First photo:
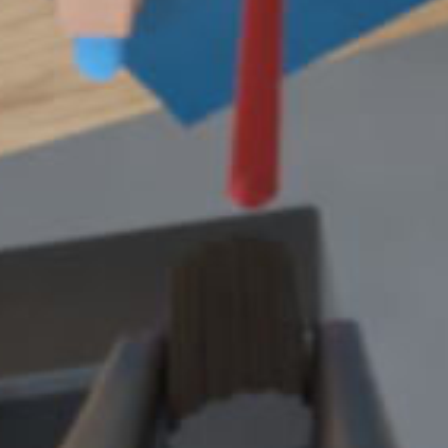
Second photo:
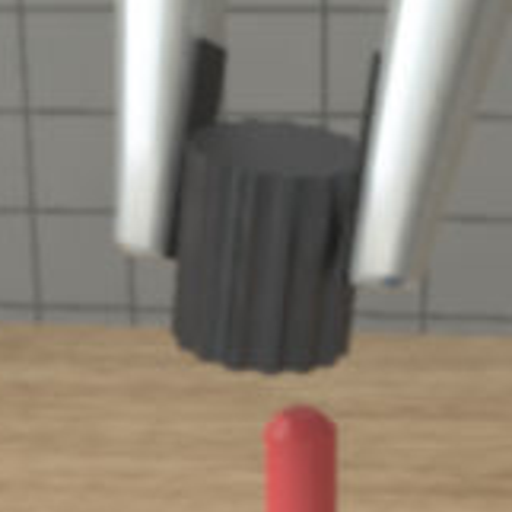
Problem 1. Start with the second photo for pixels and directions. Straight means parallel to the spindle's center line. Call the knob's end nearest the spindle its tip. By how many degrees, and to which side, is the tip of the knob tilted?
6° to the left
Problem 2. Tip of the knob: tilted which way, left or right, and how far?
6° to the left
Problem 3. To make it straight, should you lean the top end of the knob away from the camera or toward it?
away
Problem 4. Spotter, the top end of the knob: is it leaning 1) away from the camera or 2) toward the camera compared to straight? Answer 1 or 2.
2
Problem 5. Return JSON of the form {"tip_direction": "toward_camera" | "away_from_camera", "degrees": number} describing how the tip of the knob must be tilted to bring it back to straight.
{"tip_direction": "toward_camera", "degrees": 3}
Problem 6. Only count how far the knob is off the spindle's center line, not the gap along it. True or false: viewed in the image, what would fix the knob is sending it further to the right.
True
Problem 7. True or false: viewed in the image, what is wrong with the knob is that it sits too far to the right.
False
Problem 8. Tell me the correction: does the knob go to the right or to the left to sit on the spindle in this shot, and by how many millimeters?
To the right, 4.4 millimeters
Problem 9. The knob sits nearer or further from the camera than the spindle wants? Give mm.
Nearer, 2.7 mm.
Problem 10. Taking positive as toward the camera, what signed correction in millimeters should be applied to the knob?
-2.7 mm
